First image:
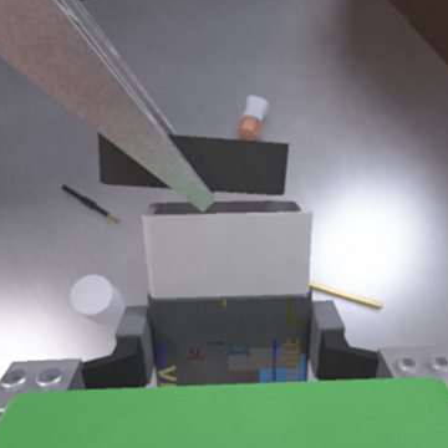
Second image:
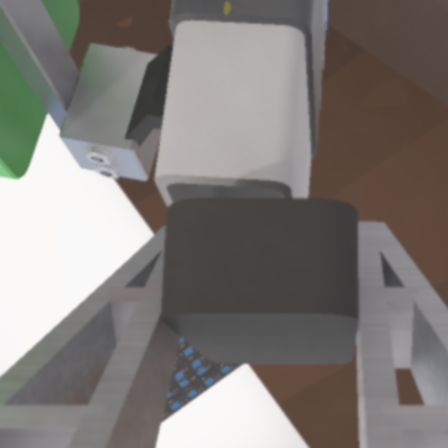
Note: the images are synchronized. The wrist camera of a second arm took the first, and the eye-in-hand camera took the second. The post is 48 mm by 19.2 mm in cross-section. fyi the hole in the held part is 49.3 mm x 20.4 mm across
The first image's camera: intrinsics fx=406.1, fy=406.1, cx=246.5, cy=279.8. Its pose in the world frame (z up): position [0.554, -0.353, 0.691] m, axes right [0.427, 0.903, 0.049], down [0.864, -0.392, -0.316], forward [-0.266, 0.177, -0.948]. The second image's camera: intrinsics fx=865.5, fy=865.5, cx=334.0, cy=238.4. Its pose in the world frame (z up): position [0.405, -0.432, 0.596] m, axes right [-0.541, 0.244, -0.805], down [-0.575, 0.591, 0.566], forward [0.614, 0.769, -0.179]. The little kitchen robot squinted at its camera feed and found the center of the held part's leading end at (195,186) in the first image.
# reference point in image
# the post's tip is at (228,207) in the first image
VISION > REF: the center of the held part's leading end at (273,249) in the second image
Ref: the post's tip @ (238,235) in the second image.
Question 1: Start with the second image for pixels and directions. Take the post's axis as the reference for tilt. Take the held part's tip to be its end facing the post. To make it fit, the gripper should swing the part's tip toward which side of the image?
Right

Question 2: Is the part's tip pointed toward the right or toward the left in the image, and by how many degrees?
Toward the left, 4.0°

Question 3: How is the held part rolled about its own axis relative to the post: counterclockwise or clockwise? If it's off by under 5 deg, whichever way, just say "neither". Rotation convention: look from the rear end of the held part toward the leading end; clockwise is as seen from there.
neither

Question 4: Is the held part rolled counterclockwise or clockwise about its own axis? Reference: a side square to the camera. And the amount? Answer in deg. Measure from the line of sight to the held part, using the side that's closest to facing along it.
counterclockwise, 4.1 deg

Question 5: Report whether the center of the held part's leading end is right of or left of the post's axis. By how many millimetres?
right, 5.7 mm

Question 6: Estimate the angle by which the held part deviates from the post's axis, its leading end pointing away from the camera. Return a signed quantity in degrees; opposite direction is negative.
-4.2

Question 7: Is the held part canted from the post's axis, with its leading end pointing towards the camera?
yes

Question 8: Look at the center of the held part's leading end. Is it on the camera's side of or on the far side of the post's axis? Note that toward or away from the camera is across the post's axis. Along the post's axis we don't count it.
camera's side

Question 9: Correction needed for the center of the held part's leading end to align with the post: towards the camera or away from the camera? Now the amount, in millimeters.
away, 10.5 mm
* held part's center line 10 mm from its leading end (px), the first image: (196,152)
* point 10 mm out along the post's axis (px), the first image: (227,172)
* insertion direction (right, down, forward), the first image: [0.01, 0.93, 0.37]
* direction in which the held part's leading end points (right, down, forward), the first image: [-0.07, 0.95, 0.31]
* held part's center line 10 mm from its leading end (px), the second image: (272,315)
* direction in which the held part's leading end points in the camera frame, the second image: [0.00, -0.97, 0.25]
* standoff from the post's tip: 5.2 mm
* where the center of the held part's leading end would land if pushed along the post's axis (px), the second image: (276,216)
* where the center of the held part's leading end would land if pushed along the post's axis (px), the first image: (196,203)

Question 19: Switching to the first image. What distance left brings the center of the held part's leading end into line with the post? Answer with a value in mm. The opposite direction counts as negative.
-9.5
